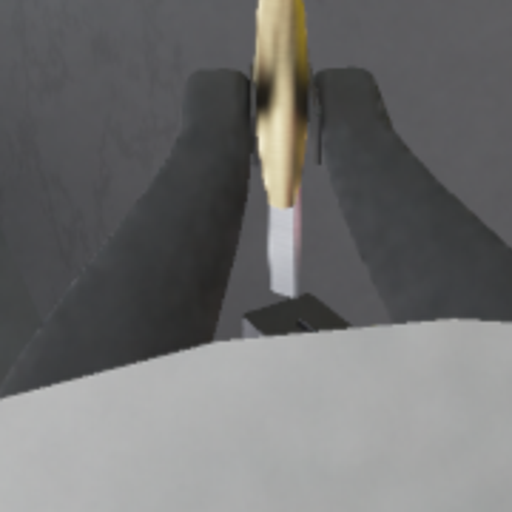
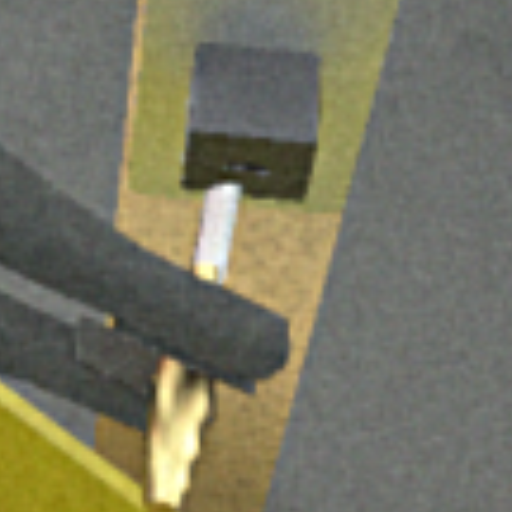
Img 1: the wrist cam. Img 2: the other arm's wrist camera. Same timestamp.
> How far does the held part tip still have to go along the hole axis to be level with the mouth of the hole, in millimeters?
8 mm
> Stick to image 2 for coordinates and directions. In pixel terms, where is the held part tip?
(222, 188)
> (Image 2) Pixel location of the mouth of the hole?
(247, 167)
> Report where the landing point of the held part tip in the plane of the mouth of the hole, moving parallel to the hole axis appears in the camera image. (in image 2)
(226, 131)
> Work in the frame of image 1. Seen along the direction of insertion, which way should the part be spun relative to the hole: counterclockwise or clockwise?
It should be spun clockwise.
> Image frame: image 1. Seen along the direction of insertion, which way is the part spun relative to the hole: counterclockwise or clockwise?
It's spun counterclockwise.
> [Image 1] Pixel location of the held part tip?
(283, 293)
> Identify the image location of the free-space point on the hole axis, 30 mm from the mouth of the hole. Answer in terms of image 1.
(312, 98)
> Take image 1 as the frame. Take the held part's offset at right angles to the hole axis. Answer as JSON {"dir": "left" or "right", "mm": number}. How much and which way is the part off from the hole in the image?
{"dir": "left", "mm": 3}
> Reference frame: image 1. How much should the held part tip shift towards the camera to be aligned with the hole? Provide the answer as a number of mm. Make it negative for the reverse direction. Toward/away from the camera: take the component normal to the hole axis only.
-6
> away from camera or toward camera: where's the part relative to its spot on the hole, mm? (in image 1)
toward camera, 6 mm
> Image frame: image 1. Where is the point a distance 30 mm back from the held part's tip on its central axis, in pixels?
(281, 61)
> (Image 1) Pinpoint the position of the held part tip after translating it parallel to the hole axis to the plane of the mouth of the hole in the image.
(282, 355)
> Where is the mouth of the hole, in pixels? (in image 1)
(307, 329)
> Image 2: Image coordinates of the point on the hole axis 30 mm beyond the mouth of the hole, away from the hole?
(233, 390)
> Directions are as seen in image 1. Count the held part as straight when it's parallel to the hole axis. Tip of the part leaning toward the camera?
No
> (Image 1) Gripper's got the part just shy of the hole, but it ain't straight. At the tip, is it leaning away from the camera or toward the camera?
Away
